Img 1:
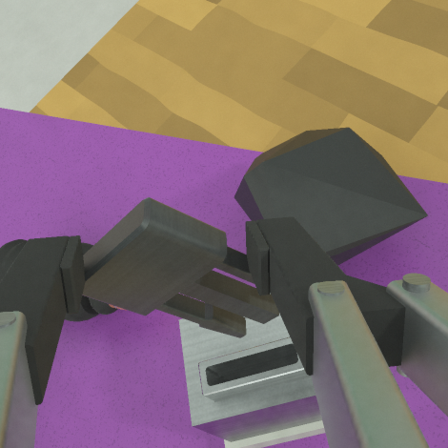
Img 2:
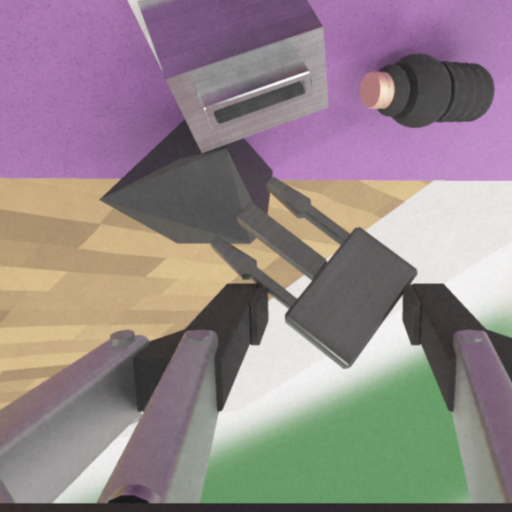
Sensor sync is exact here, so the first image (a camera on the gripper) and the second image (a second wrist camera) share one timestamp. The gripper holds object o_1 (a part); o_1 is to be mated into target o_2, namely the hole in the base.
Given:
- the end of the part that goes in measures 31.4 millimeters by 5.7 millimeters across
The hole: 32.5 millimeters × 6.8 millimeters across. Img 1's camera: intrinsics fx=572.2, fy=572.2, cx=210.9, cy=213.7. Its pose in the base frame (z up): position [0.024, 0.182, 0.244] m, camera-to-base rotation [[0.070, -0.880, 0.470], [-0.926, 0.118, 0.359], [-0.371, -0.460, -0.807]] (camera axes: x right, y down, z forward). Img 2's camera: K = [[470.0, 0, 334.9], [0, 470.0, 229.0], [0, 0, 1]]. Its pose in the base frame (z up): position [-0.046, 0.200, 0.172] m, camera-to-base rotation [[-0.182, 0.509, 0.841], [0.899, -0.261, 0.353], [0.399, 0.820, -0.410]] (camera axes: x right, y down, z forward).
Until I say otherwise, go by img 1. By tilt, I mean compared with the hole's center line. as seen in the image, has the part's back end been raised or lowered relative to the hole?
it's been raised.
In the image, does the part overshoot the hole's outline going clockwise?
Yes.
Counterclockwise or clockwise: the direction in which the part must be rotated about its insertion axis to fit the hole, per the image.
counterclockwise
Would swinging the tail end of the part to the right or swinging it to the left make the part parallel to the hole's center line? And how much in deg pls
30.2° right
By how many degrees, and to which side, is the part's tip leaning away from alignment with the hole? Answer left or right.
30.2 degrees, right
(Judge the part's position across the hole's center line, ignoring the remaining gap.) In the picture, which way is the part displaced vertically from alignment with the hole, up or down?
Up
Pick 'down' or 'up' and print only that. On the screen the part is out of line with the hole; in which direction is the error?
up
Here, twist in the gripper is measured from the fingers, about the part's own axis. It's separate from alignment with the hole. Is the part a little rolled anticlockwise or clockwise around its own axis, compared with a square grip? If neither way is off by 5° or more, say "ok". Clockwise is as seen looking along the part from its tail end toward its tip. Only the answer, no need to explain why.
Clockwise
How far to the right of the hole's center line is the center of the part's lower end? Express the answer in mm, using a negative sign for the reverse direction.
18.7
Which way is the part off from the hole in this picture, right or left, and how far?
Right, 18.7 mm
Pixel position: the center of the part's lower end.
[272, 311]
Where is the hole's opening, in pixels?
[250, 365]
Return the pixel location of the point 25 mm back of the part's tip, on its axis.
[199, 282]
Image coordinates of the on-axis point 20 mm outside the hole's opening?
[230, 348]
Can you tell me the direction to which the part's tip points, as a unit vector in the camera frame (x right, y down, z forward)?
[0.79, 0.37, 0.49]
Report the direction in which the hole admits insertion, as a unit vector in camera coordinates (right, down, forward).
[0.37, 0.46, 0.81]
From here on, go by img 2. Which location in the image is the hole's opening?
[261, 102]
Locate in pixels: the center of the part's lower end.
[243, 212]
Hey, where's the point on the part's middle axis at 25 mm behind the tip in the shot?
[308, 262]
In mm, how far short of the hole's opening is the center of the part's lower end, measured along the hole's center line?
37.1 mm
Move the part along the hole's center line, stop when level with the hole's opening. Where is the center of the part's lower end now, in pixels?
[208, 122]
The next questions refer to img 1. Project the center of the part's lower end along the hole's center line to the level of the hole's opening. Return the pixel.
[304, 347]
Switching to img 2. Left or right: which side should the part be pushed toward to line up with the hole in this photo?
right
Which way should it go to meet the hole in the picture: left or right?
Right
